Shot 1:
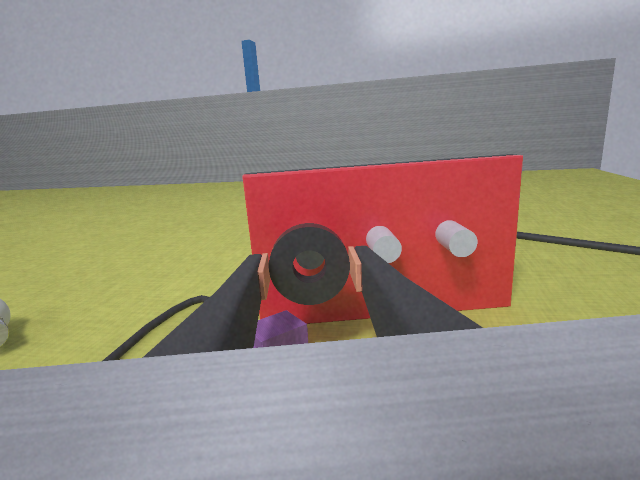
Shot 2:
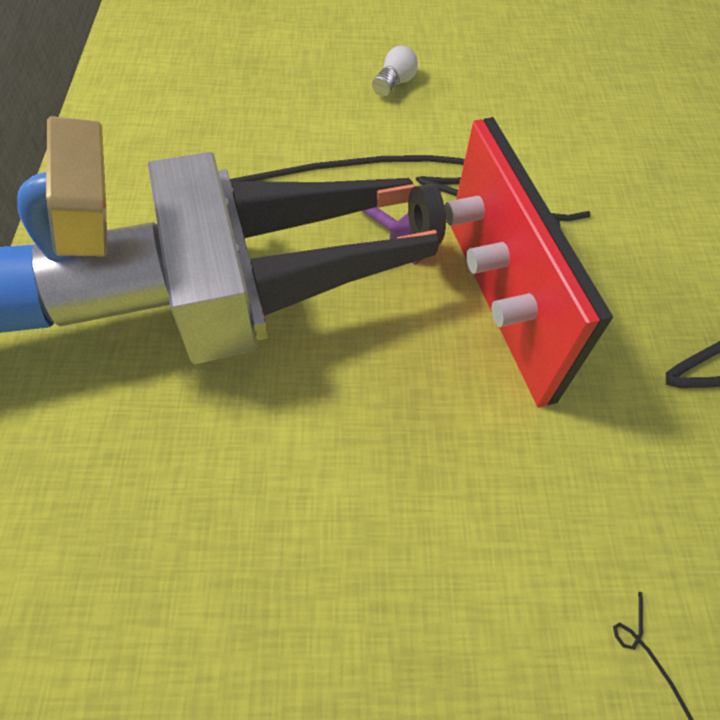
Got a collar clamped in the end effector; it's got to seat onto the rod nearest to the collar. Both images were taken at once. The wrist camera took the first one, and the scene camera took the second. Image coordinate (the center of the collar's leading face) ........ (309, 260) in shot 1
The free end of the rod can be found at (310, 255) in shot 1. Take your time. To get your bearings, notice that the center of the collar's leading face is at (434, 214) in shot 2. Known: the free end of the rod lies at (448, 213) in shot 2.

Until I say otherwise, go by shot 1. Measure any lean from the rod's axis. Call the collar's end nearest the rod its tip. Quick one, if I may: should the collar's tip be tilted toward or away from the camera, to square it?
Toward
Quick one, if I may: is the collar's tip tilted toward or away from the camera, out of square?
Away
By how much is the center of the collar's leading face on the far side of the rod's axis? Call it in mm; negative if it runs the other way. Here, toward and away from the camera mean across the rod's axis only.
-0.7
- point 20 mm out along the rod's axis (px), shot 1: (311, 270)
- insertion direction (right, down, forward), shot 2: [0.96, -0.22, 0.16]
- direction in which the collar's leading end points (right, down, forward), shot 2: [0.96, -0.18, 0.22]
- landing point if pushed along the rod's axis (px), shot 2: (448, 212)
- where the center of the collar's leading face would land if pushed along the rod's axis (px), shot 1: (308, 254)
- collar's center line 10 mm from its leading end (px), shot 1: (309, 266)
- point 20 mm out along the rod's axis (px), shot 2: (417, 219)
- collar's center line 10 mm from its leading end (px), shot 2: (418, 217)
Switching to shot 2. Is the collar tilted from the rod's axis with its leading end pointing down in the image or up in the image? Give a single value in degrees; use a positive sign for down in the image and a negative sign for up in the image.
3
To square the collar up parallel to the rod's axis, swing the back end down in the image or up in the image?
down
